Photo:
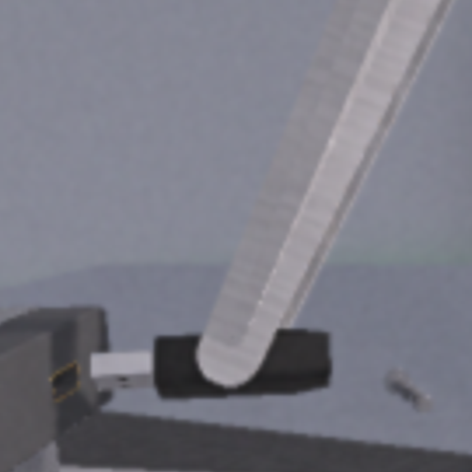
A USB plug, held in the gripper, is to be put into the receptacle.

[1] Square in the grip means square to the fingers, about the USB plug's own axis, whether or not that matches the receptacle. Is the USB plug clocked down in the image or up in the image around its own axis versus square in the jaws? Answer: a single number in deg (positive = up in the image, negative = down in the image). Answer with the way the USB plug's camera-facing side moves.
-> 8
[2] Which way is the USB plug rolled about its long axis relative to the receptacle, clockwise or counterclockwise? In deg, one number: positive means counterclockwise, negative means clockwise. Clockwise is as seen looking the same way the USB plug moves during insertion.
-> -26
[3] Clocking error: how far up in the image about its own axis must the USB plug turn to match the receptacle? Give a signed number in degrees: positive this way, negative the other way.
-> -26
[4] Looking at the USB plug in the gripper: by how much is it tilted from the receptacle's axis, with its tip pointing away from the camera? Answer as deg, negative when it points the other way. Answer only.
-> -15
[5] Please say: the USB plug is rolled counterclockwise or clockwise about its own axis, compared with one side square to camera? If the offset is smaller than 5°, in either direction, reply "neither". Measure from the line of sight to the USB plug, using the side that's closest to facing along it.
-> clockwise
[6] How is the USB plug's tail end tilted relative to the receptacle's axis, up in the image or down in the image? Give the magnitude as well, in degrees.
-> up, 1°
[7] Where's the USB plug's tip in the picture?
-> [94, 372]
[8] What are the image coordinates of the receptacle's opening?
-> [65, 381]
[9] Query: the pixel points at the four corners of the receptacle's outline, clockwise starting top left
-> [51, 377], [76, 362], [79, 386], [54, 401]
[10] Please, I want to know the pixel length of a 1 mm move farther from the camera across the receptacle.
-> 2.1
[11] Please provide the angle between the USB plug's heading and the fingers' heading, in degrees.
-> 64°
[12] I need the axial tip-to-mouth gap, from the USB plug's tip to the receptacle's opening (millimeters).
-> 6 mm
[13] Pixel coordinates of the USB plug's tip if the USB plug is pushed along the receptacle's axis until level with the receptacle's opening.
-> [65, 373]
